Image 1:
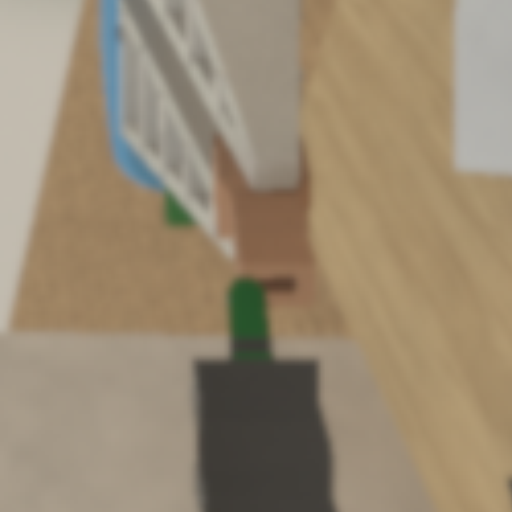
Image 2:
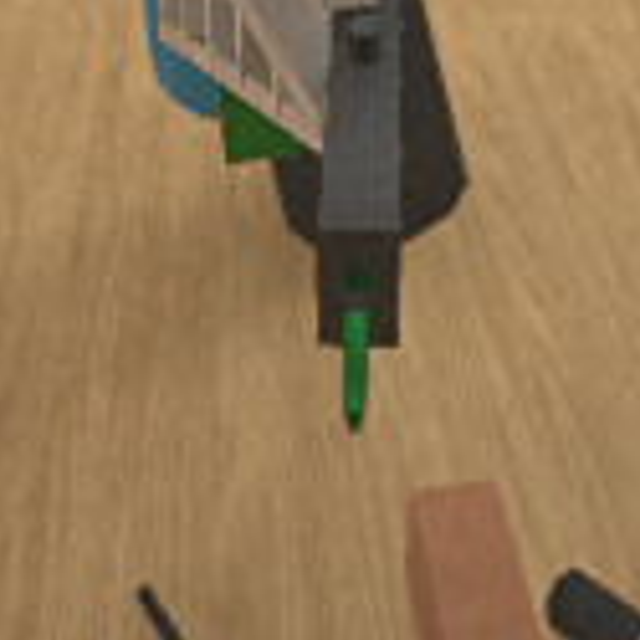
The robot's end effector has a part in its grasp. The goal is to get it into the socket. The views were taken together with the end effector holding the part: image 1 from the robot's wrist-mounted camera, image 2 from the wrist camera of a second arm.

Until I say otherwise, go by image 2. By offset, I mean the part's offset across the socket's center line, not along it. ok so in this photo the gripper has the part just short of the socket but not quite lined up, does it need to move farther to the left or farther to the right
farther to the right
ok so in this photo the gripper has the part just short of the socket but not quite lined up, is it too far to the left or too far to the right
too far to the left
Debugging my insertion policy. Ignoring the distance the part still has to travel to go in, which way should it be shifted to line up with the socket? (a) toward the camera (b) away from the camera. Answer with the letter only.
b
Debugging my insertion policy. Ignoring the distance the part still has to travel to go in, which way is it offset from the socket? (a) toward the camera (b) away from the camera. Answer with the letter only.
a
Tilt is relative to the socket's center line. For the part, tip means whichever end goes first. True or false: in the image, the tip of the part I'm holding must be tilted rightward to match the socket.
True
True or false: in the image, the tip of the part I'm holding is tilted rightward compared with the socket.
False
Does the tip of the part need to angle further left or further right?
Further right
